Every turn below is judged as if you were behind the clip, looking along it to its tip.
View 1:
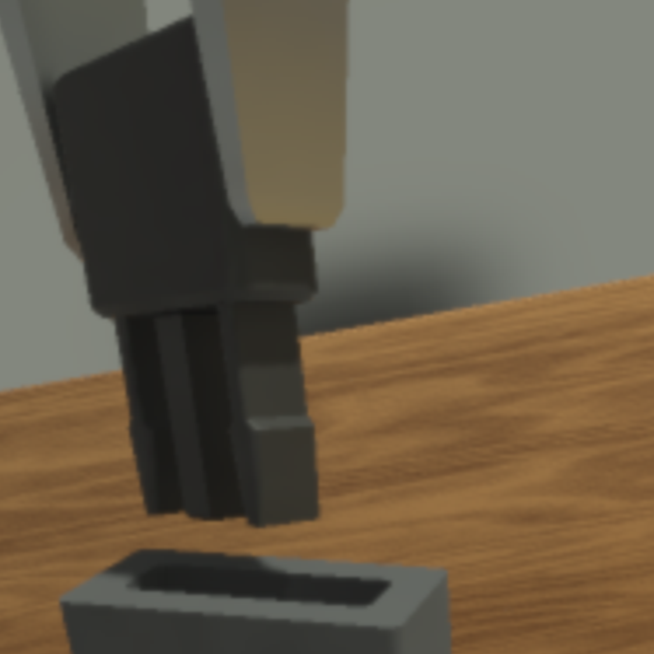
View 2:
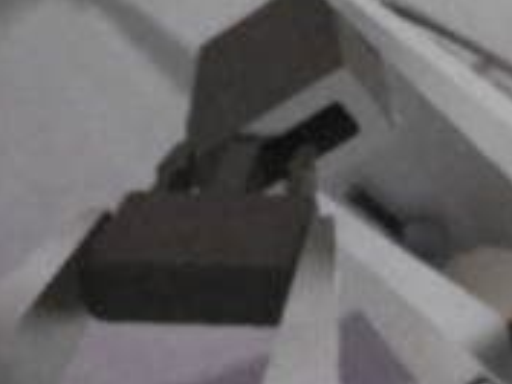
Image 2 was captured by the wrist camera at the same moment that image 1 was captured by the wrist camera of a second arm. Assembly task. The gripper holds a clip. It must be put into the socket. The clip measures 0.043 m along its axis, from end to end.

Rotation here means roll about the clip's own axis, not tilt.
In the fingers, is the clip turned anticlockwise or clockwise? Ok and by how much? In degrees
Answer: 0 deg
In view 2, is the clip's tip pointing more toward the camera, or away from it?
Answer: Away
